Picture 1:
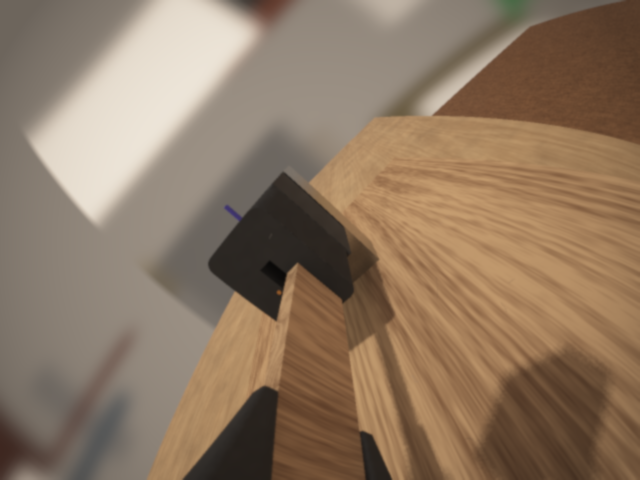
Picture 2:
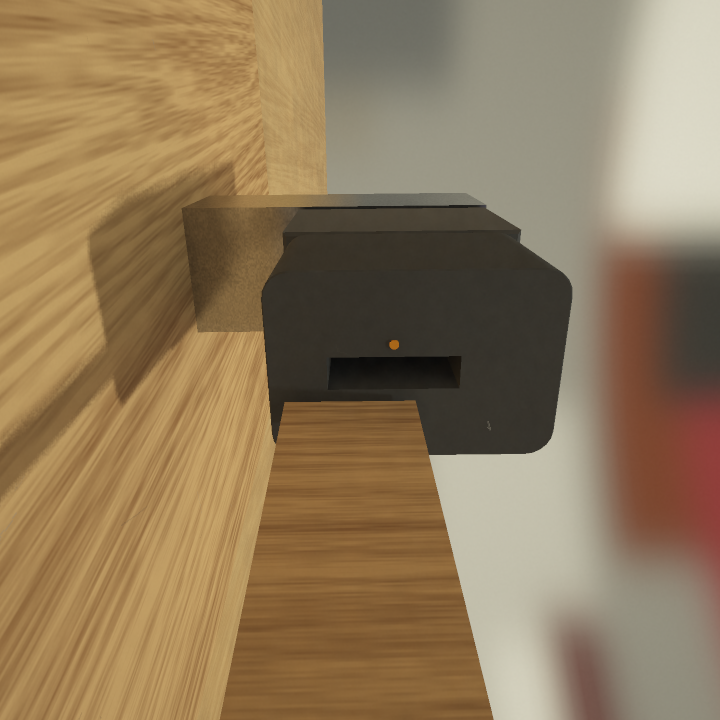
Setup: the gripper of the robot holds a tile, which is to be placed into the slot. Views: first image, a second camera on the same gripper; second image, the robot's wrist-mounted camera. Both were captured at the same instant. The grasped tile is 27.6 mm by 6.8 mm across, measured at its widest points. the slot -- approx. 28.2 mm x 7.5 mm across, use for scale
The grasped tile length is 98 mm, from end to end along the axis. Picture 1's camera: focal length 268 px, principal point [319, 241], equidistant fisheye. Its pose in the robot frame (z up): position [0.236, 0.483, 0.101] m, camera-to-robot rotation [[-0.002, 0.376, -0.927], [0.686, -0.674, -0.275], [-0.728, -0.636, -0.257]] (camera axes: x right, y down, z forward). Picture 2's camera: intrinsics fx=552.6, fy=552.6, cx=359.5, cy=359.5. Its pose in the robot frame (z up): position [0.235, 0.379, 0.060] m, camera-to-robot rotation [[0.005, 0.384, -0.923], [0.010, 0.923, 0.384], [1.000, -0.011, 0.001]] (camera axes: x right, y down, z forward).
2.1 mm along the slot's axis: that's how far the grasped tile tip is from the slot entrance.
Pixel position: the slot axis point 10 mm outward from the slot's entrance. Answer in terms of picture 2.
[396, 394]
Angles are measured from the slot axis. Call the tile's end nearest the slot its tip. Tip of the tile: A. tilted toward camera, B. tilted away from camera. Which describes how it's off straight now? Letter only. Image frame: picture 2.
A
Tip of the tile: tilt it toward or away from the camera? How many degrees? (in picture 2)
Away, 2°
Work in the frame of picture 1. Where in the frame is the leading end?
[315, 286]
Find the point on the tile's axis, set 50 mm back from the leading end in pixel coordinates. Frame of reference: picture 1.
[313, 367]
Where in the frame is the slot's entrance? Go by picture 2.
[393, 373]
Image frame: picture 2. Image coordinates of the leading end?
[350, 415]
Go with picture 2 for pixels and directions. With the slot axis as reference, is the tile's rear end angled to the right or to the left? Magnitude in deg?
Right, 1 degree
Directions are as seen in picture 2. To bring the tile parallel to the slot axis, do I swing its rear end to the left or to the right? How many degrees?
Left, 1 degree
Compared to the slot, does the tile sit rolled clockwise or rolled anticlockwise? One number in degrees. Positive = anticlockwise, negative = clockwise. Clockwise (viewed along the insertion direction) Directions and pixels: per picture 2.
-1
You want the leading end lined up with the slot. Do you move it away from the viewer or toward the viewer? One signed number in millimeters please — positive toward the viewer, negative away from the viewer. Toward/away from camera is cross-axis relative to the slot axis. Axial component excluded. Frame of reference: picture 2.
8.3
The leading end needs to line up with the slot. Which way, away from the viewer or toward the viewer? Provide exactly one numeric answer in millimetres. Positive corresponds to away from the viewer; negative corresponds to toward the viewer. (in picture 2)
-8.3
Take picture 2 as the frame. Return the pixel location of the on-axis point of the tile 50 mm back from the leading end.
[354, 606]
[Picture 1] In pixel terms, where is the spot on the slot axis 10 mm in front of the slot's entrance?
[285, 295]
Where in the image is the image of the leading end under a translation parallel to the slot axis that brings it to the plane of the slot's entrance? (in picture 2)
[350, 410]
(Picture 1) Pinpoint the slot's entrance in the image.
[288, 283]
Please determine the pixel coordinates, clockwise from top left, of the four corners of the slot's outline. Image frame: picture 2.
[326, 357], [461, 356], [459, 388], [327, 389]
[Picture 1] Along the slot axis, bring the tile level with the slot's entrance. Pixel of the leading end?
[315, 284]
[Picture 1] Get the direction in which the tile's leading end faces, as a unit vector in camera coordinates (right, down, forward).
[0.00, -0.34, 0.94]
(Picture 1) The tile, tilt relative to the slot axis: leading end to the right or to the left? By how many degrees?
0 degrees
